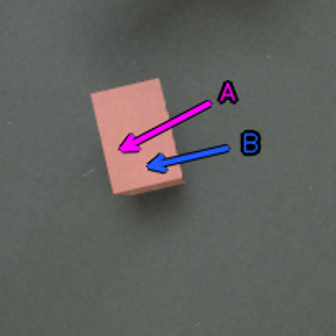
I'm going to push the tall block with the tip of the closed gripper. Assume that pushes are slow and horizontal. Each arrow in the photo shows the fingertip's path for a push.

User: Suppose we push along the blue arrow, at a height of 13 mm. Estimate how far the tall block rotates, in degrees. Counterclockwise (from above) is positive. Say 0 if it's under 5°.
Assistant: -31
